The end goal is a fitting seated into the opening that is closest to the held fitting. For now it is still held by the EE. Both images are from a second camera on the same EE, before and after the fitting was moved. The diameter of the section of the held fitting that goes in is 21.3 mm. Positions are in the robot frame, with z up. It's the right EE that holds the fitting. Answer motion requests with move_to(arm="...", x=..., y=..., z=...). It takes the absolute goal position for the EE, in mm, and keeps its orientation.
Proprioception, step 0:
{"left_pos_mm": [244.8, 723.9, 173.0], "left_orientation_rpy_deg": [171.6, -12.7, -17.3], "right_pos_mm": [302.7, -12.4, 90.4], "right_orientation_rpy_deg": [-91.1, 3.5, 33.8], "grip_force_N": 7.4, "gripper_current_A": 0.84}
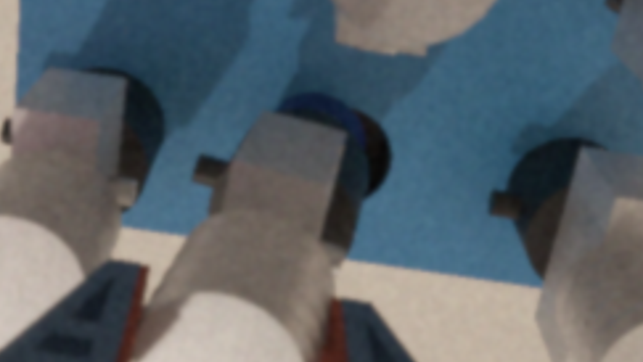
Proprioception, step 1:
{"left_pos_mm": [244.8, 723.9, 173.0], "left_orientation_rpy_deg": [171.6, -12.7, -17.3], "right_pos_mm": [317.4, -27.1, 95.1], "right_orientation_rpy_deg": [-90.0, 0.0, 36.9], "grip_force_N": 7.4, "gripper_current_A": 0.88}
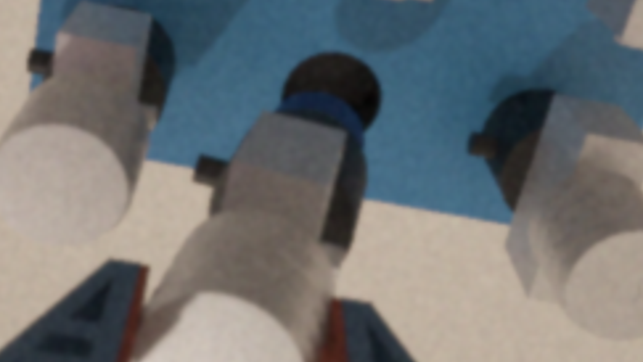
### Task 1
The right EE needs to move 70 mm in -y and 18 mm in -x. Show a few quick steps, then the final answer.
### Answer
Now at [317.4, -27.1, 95.1]
Move by [-18.0, -70.0, 0.0]
x: 317.4 - 18.0 = 299.4
y: -27.1 - 70.0 = -97.1
z: 95.1 + 0.0 = 95.1
Answer: move_to(arm="right", x=299.4, y=-97.1, z=95.1)

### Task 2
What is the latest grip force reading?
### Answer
7.4 N
